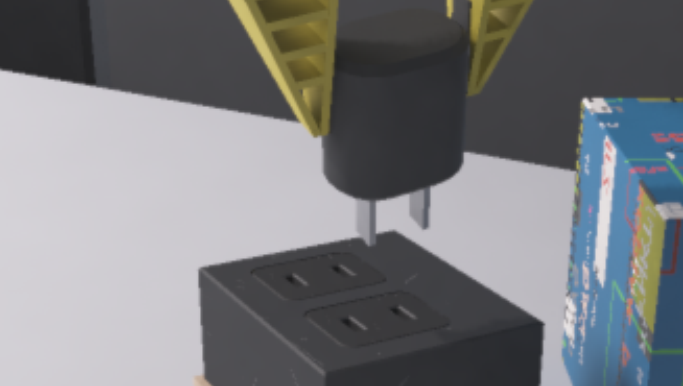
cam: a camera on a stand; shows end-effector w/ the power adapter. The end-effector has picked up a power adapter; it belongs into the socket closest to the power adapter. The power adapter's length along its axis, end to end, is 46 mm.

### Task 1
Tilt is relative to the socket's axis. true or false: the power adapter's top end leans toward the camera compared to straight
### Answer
true
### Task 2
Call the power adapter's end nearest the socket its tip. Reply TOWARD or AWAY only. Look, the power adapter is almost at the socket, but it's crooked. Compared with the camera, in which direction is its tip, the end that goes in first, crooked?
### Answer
AWAY
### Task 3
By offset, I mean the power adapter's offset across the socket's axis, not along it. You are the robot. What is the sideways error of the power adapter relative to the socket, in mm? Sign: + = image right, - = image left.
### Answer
+3.1 mm
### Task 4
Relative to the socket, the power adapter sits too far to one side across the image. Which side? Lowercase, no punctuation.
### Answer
right
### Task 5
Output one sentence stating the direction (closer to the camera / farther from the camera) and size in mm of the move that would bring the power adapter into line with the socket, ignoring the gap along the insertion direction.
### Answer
Move it 7.1 mm farther from the camera.
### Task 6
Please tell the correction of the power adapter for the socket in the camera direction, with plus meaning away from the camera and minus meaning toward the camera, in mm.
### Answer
+7.1 mm
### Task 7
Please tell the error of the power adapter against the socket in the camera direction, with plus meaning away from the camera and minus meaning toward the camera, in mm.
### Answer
-7.1 mm
